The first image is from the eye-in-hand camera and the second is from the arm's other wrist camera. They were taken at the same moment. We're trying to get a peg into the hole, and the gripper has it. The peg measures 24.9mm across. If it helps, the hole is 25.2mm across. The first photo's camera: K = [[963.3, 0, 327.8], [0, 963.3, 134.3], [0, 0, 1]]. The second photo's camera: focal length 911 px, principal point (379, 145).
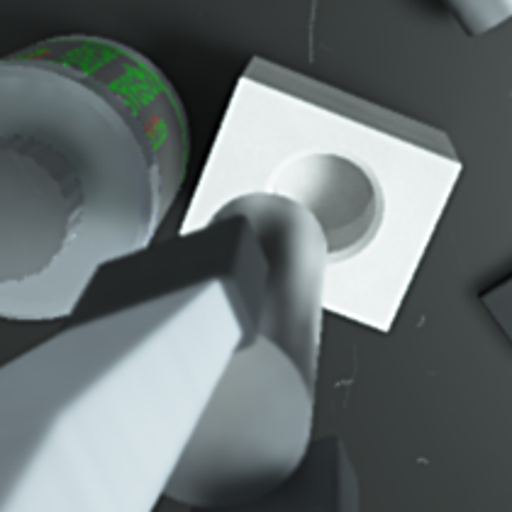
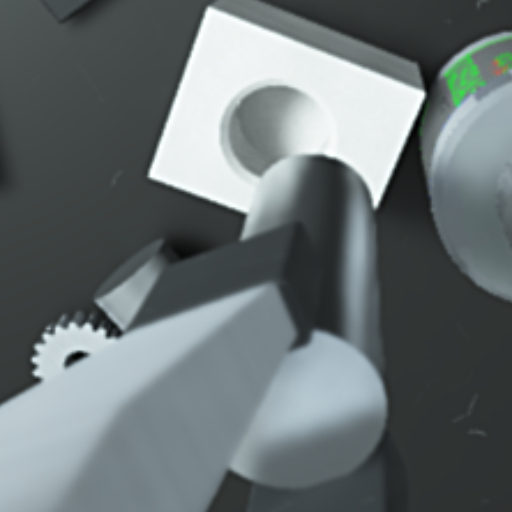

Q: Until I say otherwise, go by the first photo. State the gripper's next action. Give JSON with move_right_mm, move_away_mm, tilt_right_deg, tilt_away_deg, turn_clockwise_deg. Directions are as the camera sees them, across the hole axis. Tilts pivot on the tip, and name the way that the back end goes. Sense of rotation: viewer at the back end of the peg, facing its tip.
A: {"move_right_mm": 11.3, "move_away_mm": 1.8, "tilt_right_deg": 1, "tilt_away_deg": 2, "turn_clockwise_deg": 0}
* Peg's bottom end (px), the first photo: (263, 253)
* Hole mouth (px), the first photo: (323, 206)
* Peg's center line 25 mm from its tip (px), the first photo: (249, 298)
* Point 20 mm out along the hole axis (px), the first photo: (321, 233)
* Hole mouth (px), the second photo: (278, 136)
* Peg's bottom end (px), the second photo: (313, 210)
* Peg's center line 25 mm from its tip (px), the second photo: (307, 266)
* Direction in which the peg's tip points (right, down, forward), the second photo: [-0.03, -0.32, 0.95]
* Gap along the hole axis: 42.7 mm
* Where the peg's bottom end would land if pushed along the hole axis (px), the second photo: (322, 149)
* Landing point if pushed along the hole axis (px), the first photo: (277, 192)
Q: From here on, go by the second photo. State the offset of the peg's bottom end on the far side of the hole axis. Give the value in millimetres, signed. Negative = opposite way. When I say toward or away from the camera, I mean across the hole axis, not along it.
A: +0.5
